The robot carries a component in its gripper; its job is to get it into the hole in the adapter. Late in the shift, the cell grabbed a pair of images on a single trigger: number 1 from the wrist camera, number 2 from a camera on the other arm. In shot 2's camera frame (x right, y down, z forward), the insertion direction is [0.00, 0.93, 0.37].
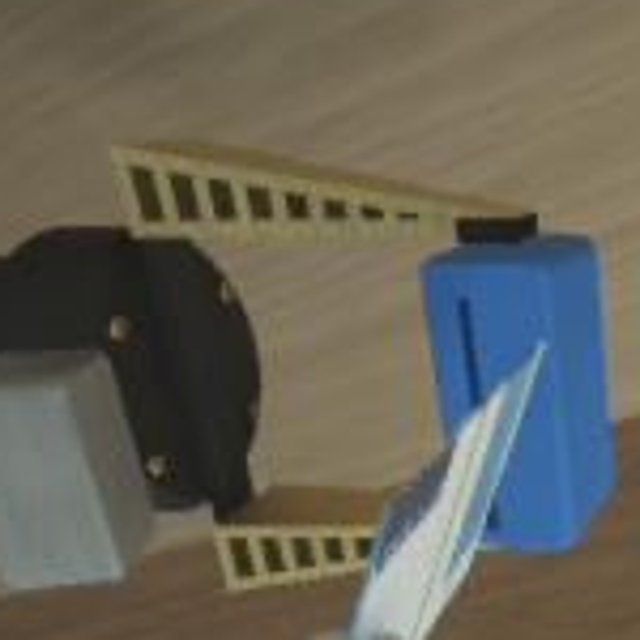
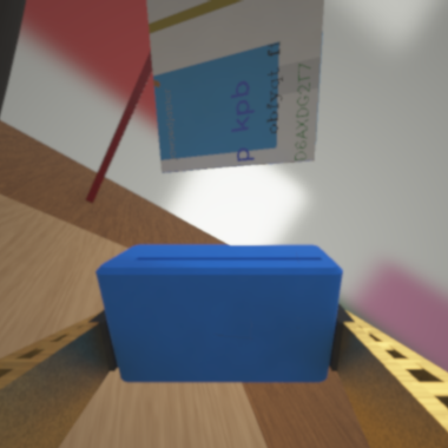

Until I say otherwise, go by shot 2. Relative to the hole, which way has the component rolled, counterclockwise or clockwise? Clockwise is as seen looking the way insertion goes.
Clockwise
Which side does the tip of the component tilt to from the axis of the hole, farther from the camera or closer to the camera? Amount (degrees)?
Closer, 7°
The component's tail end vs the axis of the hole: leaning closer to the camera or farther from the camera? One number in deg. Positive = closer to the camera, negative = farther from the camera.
-7
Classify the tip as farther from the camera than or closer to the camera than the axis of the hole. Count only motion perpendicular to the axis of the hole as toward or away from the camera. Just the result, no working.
Farther
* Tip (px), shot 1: (502, 460)
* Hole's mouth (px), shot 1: (478, 421)
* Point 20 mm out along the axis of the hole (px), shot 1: (442, 449)
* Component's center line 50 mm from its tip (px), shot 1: (425, 564)
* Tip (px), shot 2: (228, 167)
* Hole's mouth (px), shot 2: (228, 258)
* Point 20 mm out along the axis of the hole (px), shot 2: (226, 187)
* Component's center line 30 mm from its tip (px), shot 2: (226, 54)
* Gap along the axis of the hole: 25.6 mm
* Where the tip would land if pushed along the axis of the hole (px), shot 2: (230, 246)
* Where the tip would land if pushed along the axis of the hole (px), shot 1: (543, 422)
